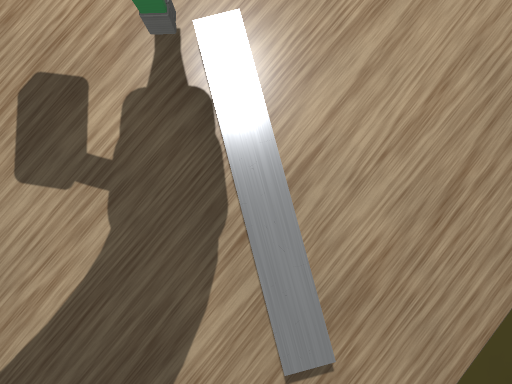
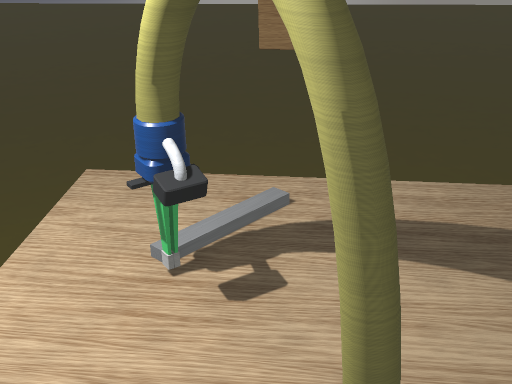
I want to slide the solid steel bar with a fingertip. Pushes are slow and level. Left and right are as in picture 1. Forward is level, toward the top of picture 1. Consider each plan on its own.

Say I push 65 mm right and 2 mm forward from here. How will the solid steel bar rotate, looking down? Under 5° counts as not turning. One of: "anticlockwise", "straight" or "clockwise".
clockwise

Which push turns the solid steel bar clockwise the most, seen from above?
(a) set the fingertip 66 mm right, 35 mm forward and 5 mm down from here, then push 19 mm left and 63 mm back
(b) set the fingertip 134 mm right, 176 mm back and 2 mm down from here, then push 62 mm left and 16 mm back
(b)

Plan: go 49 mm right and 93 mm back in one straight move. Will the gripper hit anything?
Yes.

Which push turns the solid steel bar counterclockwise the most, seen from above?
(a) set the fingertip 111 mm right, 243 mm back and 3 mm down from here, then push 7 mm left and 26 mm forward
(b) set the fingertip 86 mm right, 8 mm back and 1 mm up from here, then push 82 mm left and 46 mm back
(b)

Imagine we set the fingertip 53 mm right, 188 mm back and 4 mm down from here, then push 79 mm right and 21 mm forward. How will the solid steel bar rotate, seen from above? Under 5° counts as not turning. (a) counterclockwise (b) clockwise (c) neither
a

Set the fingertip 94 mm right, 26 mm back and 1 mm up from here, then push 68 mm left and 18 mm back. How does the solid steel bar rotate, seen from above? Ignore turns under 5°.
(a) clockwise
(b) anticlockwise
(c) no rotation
b

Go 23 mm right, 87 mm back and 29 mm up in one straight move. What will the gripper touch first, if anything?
Nothing

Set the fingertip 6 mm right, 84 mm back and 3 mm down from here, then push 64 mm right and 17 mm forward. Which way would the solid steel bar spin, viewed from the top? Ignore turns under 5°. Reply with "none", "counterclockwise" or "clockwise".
clockwise

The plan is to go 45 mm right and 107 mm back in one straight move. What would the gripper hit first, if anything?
The solid steel bar

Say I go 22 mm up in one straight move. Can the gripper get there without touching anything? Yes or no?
Yes

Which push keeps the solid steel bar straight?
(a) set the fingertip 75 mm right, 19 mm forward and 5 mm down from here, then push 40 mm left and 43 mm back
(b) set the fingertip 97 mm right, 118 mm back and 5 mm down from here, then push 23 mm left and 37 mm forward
(b)

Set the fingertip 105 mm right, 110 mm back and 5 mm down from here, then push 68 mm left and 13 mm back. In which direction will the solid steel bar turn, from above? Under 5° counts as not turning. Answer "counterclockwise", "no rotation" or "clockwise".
clockwise

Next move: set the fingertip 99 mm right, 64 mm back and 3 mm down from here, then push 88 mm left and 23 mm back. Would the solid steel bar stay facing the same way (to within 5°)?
No.

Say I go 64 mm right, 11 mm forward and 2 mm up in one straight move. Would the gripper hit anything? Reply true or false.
true
